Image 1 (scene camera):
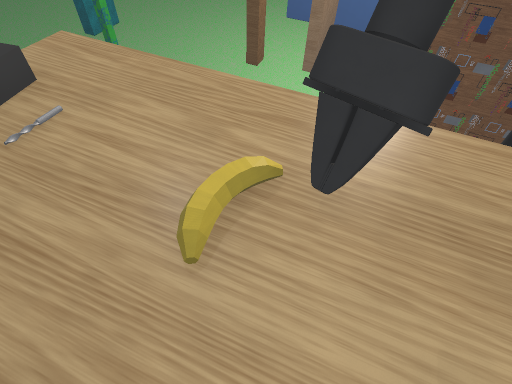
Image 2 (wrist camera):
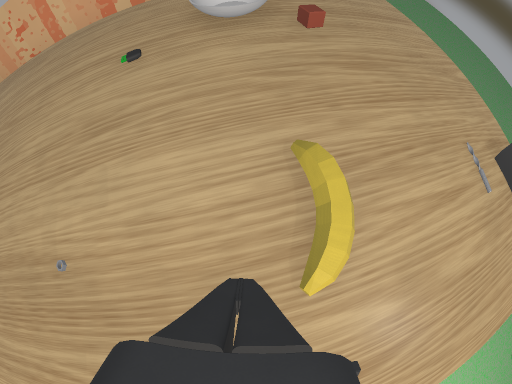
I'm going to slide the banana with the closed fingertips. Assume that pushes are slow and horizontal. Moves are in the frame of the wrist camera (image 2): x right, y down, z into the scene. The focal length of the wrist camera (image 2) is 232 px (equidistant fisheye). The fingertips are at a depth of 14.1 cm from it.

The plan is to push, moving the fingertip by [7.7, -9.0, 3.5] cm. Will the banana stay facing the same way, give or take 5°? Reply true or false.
false

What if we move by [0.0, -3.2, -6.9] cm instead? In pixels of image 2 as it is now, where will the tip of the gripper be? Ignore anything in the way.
[226, 275]

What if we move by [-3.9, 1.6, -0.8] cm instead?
[181, 307]
